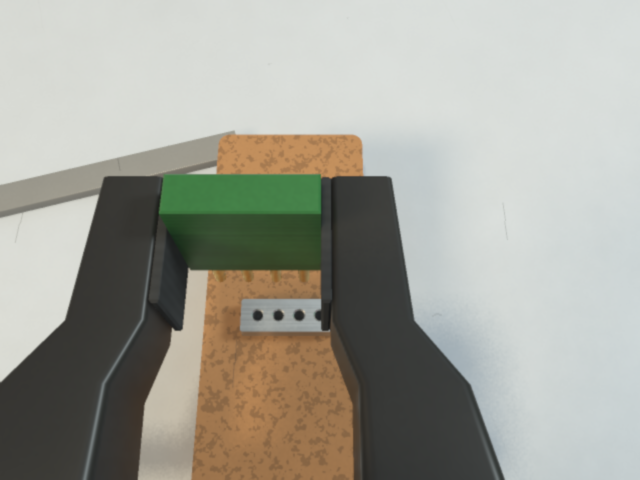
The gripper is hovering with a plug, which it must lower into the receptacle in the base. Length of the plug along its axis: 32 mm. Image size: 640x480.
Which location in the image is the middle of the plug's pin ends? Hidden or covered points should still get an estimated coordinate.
(262, 277)
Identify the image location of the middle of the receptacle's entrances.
(288, 315)
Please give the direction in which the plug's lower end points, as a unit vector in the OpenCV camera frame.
[0.00, 0.40, 0.91]
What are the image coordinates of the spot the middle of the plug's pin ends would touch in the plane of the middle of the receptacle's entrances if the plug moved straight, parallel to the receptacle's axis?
(276, 330)
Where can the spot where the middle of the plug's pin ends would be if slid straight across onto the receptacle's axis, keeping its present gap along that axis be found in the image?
(279, 257)
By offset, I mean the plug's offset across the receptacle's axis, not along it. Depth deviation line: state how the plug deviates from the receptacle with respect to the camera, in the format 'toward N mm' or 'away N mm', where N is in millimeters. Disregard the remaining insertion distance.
toward 3.2 mm
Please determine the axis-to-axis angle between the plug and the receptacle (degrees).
0.0 degrees
